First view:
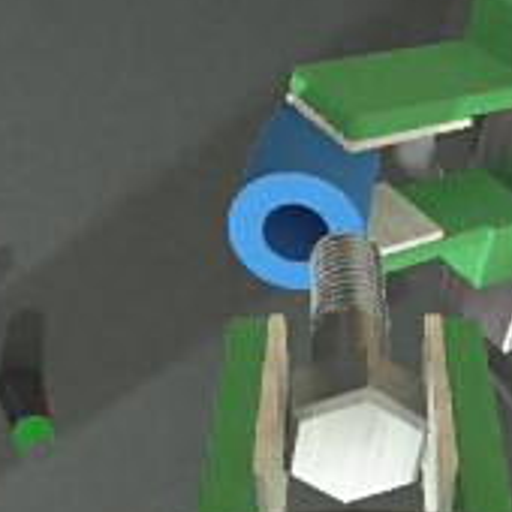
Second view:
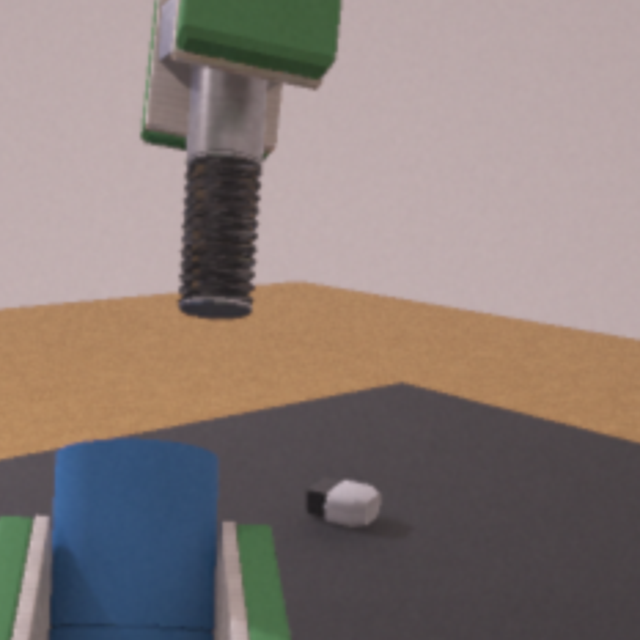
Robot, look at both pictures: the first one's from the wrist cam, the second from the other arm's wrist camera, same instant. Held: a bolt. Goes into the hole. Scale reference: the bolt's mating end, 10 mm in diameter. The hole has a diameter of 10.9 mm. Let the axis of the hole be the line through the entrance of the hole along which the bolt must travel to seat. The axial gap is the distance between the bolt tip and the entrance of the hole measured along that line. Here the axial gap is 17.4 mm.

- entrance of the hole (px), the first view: [296, 233]
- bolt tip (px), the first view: [346, 258]
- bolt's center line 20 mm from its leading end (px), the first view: [350, 347]
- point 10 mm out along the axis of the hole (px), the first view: [285, 269]
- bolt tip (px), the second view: [215, 311]
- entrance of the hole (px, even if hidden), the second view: [137, 458]
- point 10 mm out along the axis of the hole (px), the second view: [139, 385]
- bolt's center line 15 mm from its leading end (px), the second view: [222, 193]
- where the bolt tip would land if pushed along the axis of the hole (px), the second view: [212, 445]
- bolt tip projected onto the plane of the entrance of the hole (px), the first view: [359, 194]

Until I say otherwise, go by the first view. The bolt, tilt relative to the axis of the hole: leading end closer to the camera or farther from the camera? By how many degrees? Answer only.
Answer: 2.2° farther

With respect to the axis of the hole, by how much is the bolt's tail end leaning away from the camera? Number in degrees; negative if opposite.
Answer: -2.2

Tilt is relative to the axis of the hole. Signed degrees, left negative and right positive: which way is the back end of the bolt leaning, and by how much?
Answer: +8.2°

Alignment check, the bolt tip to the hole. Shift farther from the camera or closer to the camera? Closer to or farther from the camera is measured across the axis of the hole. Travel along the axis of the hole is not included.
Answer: farther

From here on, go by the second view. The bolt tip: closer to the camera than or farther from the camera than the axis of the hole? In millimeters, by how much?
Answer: 8.4 mm closer

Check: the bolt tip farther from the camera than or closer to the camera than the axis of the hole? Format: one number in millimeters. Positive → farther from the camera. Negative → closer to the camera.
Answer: -8.4
